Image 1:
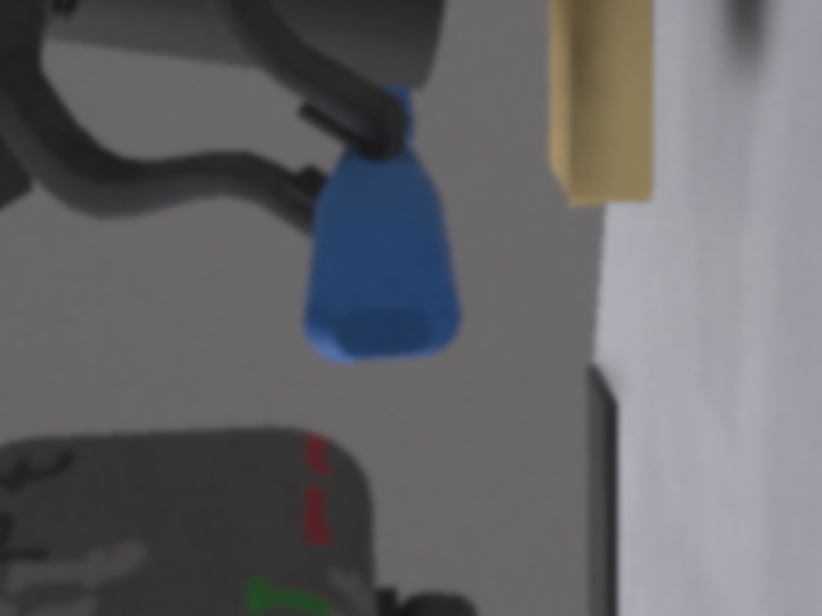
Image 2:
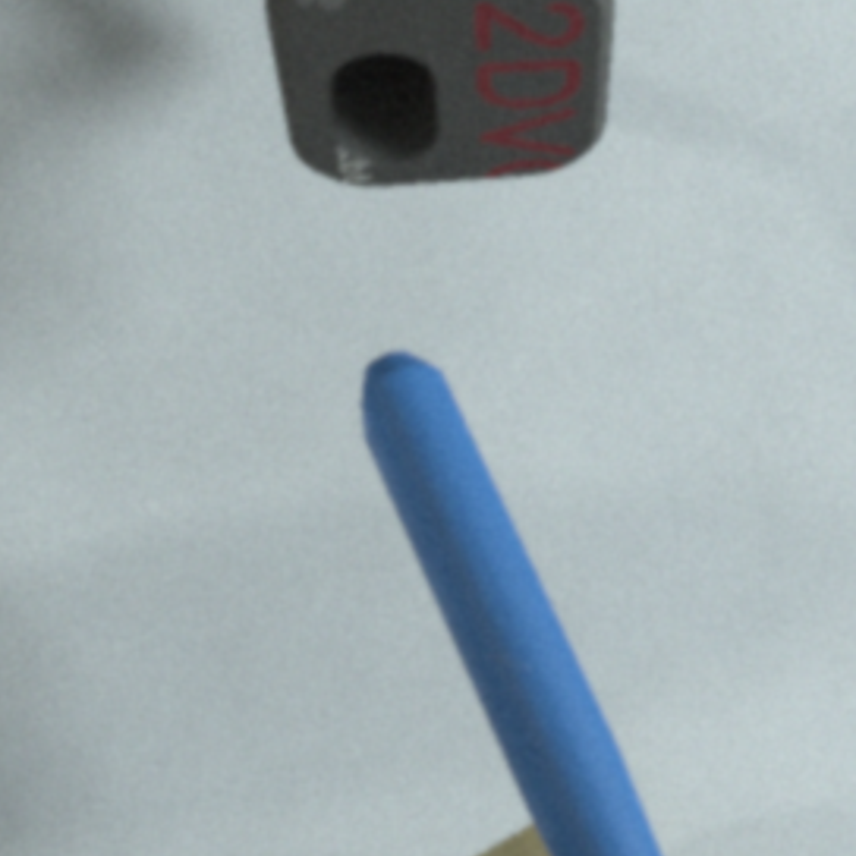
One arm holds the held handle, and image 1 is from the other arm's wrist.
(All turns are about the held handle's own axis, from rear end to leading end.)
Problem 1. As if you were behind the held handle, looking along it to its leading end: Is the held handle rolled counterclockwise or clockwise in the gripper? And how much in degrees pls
13° clockwise
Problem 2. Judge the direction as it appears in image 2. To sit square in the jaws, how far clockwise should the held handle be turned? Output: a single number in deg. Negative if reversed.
-13
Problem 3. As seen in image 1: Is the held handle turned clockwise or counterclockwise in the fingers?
counterclockwise
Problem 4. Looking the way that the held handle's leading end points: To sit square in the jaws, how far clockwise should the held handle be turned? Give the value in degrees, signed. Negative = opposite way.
-13
